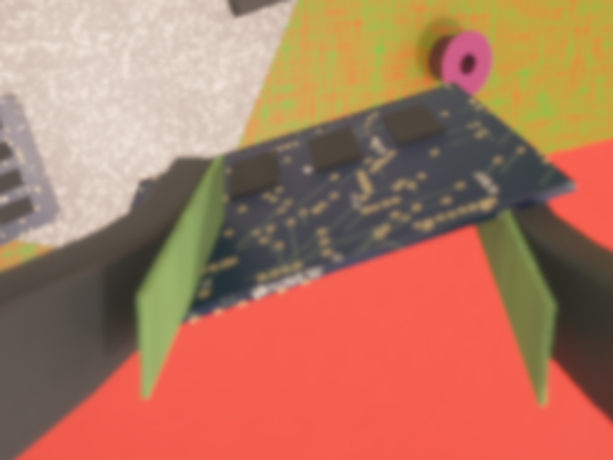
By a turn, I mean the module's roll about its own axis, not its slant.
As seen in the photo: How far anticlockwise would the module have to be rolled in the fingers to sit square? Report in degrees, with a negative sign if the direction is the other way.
-17
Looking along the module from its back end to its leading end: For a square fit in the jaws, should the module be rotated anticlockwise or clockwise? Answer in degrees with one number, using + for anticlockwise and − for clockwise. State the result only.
-17
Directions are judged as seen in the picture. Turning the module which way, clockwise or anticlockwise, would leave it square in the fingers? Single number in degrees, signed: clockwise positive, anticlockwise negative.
17
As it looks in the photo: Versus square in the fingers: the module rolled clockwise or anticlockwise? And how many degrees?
17 degrees anticlockwise
